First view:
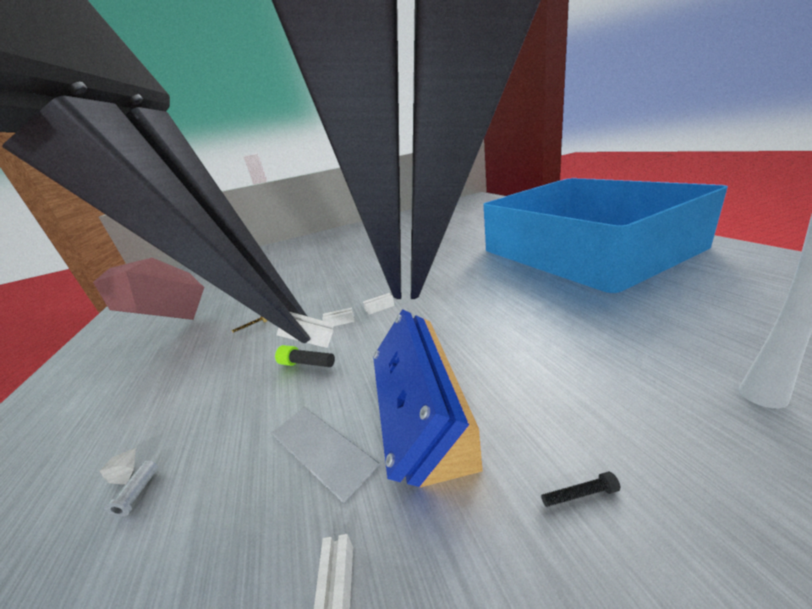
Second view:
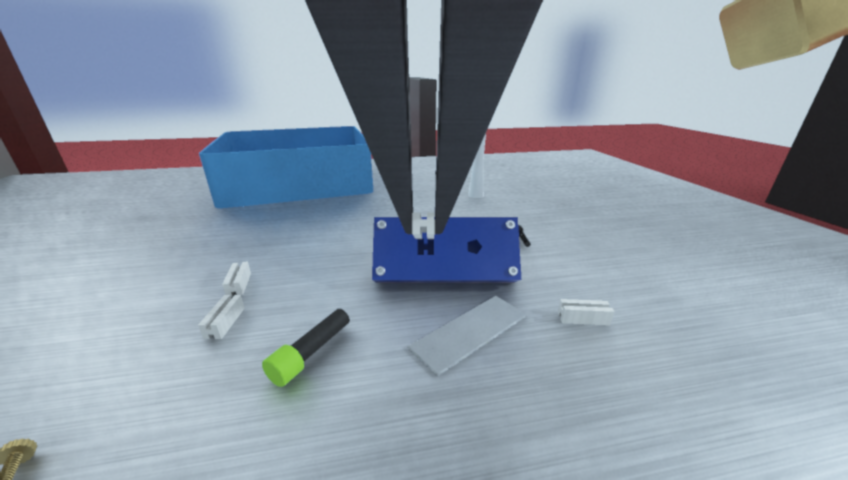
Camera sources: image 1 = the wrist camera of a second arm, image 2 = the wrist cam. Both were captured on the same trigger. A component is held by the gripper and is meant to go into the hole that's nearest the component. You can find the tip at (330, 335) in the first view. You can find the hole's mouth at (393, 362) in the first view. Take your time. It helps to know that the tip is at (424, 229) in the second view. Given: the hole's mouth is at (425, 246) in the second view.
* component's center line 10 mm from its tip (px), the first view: (312, 330)
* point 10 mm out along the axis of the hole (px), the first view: (379, 356)
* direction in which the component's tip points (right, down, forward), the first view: [0.92, 0.28, 0.27]
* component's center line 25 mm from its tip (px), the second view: (423, 223)
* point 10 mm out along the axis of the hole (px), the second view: (425, 243)
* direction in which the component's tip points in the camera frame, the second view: [0.02, 0.08, 1.00]
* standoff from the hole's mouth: 41 mm
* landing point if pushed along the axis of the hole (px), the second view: (424, 245)
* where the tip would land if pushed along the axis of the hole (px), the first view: (394, 360)
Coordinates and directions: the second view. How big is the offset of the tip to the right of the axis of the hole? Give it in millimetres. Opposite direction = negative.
-1
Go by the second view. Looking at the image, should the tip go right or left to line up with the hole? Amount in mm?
right, 1 mm
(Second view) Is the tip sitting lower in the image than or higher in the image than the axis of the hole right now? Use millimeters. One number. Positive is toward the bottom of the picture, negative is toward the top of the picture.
-1
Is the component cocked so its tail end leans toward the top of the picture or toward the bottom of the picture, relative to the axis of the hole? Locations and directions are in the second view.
down
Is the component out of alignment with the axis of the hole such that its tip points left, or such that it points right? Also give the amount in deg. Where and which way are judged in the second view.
right, 1 deg
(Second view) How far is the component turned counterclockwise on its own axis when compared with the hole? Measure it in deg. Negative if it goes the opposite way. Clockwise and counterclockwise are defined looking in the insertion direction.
0
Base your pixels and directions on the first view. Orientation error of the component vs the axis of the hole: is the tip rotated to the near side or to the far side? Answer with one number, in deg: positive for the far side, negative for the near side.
-5
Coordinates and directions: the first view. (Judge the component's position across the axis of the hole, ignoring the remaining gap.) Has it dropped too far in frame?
No
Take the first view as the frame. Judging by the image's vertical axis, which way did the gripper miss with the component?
Up
